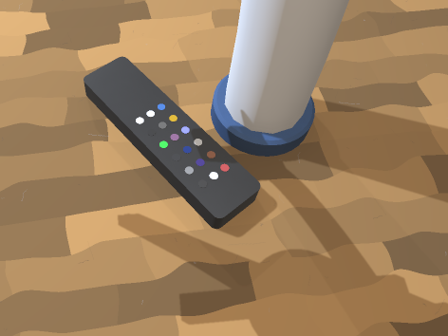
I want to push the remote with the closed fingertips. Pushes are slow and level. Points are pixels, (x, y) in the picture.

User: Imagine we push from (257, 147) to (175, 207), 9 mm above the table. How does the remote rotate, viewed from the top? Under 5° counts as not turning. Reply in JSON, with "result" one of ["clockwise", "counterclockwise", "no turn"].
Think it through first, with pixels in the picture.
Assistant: In the picture, it goes mostly left.
The center of mass is at (165, 135).
The push's line passes below the center of mass.
Pushing left, below the center of mass, turns it clockwise.
Answer: {"result": "clockwise"}
